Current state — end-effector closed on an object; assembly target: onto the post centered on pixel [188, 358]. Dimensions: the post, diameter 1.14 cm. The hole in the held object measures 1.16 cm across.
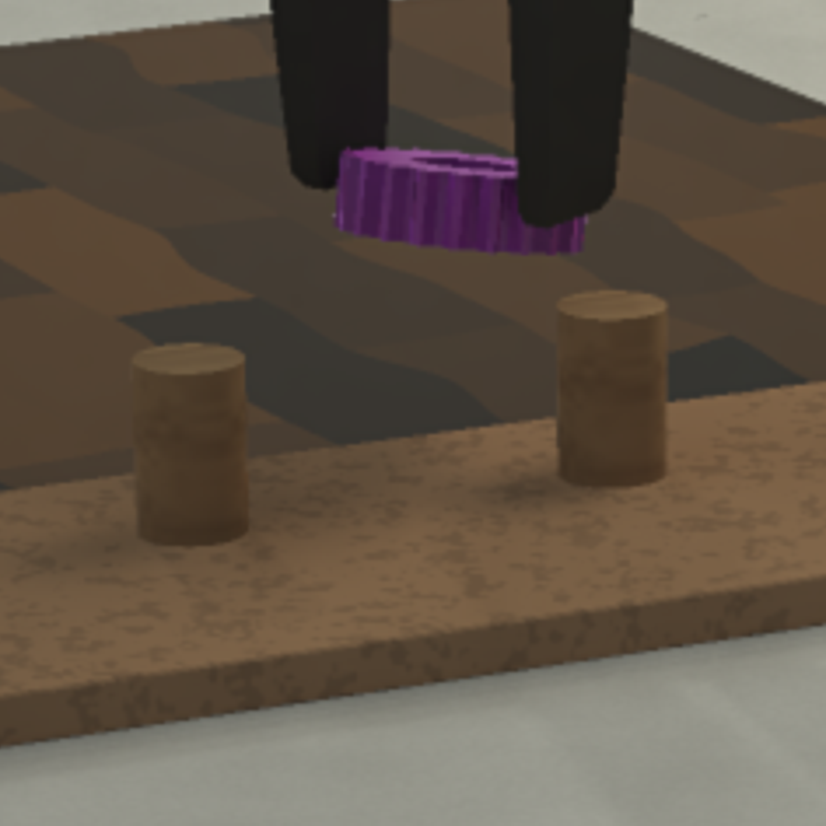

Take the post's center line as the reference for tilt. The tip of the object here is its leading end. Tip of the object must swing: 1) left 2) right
2

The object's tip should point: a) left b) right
b

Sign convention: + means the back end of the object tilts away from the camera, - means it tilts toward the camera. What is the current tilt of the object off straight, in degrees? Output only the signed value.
+8.7

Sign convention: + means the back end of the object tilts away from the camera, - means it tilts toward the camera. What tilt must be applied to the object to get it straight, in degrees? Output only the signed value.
-8.7

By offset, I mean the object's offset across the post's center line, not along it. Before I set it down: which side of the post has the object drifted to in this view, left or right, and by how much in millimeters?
Right, 27.9 millimeters

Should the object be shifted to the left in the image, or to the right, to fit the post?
It should be shifted to the left.

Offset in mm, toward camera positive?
-30.5 mm
